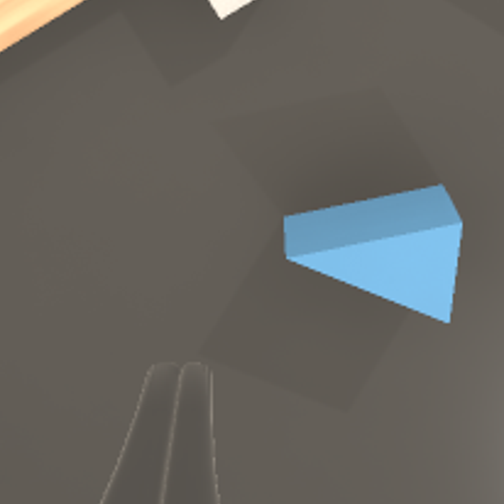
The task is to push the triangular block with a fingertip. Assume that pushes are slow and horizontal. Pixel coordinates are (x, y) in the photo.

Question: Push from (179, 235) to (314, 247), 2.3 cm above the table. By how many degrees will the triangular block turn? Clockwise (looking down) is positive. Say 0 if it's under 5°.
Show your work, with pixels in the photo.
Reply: In the photo, it goes mostly right.
The center of mass is at (392, 246). Projected to the push's height, it's at (394, 253).
The push's line passes through the center of mass.
Pushing right, through the center of mass, slides it with almost no turn.
Answer: 0
